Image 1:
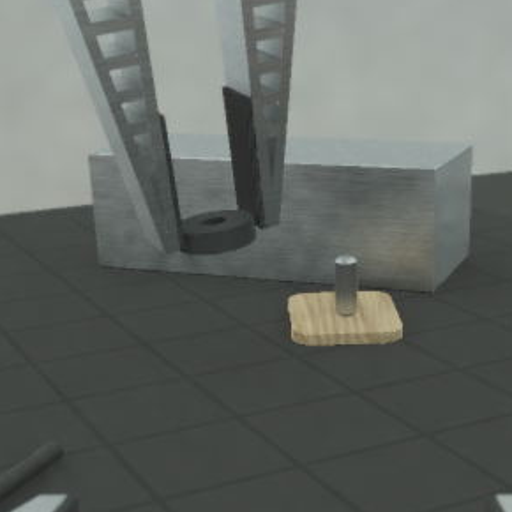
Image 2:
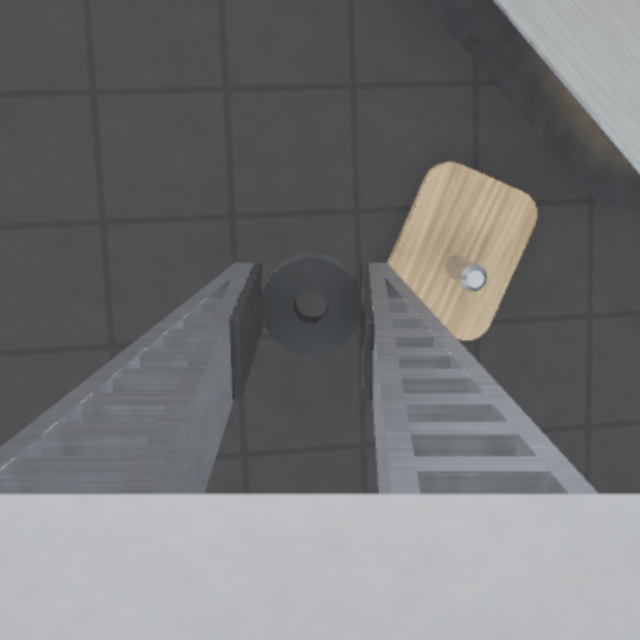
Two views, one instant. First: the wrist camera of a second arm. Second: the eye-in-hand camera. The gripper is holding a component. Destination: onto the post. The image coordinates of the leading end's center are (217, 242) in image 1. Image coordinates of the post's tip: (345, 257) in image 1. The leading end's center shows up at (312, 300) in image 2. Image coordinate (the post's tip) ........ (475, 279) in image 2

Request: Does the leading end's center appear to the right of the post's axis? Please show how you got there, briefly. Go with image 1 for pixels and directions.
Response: Leading end at (217, 242), post at (345, 257)
Gap along the axis ≈ 10.3 mm
Pushed straight on, it lands at (219, 276)
Its miss has a component of 126.8 px left
Scale that way ≈ 3.26 px/mm
Offset = 126.8 / 3.26 = 38.9 mm
=> No

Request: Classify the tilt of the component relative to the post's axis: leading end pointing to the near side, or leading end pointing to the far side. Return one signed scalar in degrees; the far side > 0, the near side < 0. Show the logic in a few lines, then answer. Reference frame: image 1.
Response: If it were straight, the component would be seen about 77° from end-on
It's seen about 74° from end-on
Its back end leans 77 - 74 = 3° to the near side, so its leading end points to the far side
=> 3

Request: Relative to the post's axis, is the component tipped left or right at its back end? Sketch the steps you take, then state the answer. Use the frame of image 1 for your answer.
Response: Leading end at (217, 242)
10 mm back along its center line: (211, 209)
If it were straight, that would be at (215, 208)
The difference has a component of 4.0 px left
At about 3.46 px/mm, that's 4.0 / 3.46 = 1.2 mm
Its back end leans asin(1.2 / 10) = 7° that way, so its leading end points right
=> Left

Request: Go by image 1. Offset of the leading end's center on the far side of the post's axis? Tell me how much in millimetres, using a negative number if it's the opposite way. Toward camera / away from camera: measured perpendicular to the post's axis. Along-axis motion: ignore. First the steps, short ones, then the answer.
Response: Image 1: leading end at (217, 242), post at (345, 257)
Image 2: leading end at (312, 300), post at (475, 279)
Let g be the gap along the axis, d the offset away from image 1's camera, and s the offset to the right in image 1
s ≈ -38.9 mm
In image 1 it looks 4.6 mm out along the axis: 0.97 g + 0.24 d + 0.01 s = 4.6
In image 2 it looks 26.6 mm across the axis (down is positive): -0.98 d - 0.17 s = 26.6
Solving: g = 10.2 mm, d = -20.4 mm
=> -20.4

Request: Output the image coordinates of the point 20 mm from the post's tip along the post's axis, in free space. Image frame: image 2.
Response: (500, 296)

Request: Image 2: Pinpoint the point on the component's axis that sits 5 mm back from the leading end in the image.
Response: (311, 305)

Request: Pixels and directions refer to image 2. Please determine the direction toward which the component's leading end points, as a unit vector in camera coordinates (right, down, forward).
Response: [0.00, -0.13, 0.99]

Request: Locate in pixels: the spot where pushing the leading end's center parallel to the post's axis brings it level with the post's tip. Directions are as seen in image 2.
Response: (309, 291)

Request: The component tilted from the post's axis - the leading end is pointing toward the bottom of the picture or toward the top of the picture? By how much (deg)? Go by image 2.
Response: 0 deg
